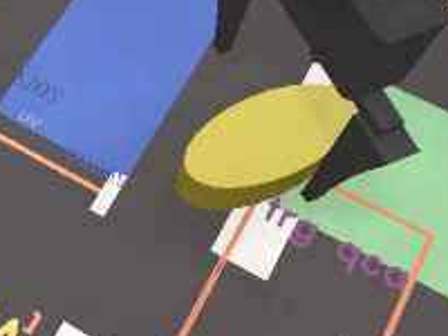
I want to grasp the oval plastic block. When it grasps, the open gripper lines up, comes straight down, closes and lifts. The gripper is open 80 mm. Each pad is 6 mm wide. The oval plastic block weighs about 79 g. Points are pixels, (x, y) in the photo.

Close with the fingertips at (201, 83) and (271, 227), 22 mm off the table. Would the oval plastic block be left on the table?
No.
